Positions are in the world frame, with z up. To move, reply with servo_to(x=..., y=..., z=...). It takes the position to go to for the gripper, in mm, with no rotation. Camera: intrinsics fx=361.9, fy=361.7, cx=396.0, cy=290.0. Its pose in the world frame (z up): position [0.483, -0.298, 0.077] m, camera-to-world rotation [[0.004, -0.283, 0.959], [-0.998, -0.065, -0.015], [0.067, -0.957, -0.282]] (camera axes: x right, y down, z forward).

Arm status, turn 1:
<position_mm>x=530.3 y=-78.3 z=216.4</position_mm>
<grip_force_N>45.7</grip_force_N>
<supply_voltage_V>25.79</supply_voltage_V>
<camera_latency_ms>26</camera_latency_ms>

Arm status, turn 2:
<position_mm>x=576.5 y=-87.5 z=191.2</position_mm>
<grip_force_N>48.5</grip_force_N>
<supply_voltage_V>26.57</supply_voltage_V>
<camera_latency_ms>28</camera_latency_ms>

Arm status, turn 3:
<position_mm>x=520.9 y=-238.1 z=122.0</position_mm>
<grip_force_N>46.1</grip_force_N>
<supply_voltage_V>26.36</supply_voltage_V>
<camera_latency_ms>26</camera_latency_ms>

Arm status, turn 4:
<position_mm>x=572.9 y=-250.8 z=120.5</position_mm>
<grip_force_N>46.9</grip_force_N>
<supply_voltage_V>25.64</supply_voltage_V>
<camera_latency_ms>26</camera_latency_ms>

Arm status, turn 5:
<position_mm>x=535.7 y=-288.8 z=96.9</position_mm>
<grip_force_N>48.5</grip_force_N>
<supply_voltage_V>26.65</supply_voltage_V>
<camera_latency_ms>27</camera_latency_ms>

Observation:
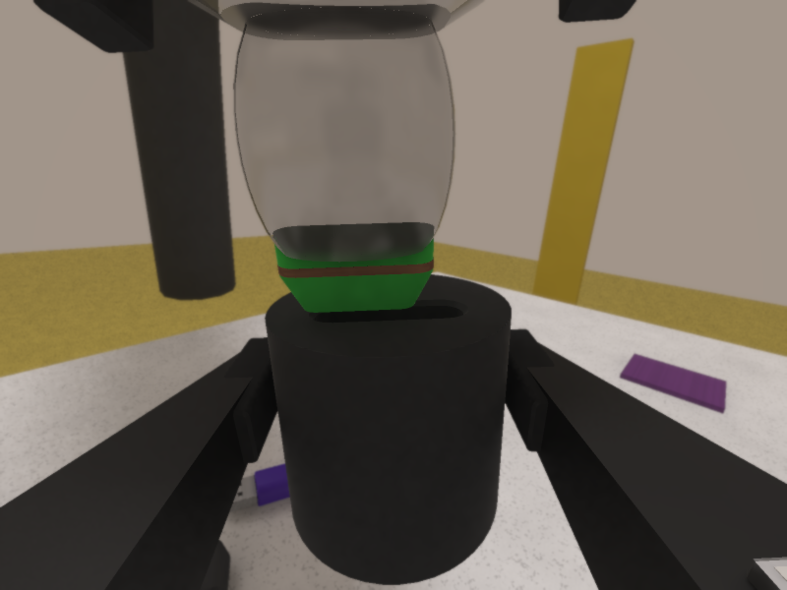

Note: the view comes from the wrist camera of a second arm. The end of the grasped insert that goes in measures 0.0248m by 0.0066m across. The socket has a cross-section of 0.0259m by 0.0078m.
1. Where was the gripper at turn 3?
x=520.9 y=-238.1 z=122.0
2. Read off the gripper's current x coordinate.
535.7 mm
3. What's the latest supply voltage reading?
26.65 V
